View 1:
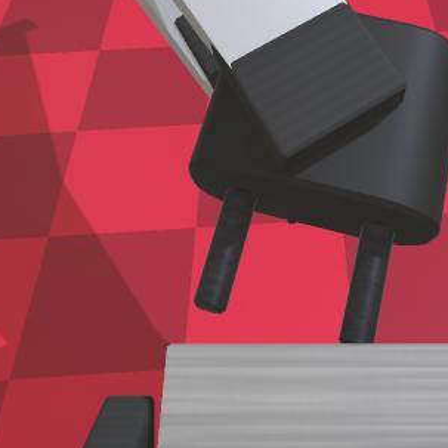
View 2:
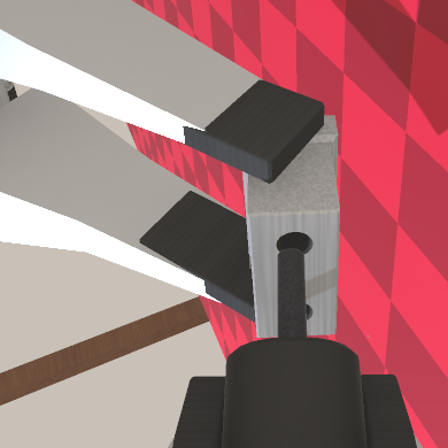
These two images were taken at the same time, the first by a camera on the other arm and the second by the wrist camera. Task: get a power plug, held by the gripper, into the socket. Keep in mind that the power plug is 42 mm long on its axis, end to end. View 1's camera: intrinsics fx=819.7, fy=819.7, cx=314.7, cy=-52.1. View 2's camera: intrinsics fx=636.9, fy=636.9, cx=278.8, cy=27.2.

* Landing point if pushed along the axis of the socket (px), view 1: (280, 353)
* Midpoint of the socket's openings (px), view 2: (295, 280)
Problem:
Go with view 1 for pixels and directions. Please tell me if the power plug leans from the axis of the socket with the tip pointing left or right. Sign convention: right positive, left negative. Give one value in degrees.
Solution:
-13.6
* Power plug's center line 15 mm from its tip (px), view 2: (292, 372)
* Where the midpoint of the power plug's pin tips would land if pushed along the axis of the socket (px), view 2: (290, 264)
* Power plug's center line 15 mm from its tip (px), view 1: (309, 211)
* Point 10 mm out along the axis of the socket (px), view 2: (298, 331)
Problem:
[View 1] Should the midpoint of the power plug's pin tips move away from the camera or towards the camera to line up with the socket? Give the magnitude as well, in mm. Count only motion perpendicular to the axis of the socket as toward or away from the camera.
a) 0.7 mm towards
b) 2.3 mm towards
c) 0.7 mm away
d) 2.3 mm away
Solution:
c
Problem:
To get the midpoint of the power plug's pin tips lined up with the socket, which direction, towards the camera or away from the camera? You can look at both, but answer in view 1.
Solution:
Away
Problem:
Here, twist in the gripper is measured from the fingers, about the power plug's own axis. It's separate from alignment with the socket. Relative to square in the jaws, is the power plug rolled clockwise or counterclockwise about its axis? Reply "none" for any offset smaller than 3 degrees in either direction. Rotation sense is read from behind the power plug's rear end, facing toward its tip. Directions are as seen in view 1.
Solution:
none
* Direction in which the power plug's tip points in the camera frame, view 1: [-0.24, 0.81, -0.53]
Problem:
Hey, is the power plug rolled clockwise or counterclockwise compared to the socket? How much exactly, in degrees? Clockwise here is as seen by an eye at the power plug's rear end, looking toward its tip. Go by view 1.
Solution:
0.1 degrees clockwise
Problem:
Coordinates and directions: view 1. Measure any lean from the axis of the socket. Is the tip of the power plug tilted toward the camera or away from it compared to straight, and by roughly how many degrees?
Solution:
Away from the camera, 2.2°
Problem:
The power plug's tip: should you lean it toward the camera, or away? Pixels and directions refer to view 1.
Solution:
toward
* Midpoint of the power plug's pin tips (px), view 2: (291, 277)
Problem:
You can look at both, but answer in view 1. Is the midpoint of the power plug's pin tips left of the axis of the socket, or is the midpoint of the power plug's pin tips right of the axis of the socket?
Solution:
Left
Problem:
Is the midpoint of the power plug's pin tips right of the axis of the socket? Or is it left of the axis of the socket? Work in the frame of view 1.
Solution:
Left
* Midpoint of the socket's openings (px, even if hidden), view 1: (315, 354)
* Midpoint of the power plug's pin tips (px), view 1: (280, 329)
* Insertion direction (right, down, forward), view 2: [-0.03, -0.52, 0.85]
